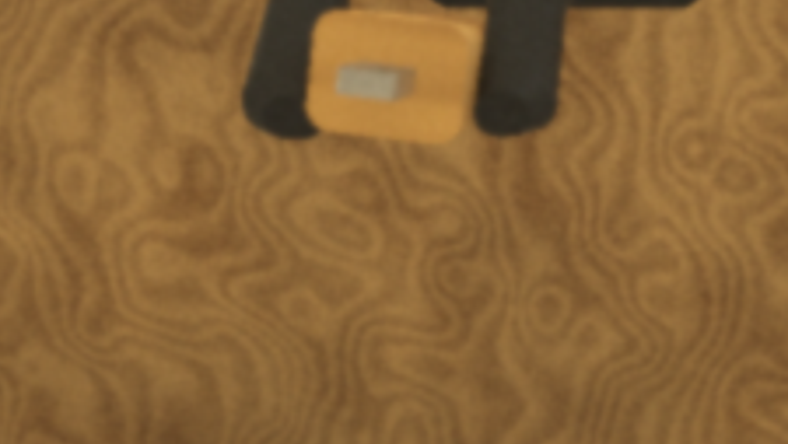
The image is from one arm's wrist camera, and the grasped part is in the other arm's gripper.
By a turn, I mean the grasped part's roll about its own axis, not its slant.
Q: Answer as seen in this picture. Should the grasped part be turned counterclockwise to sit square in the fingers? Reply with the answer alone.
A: Yes
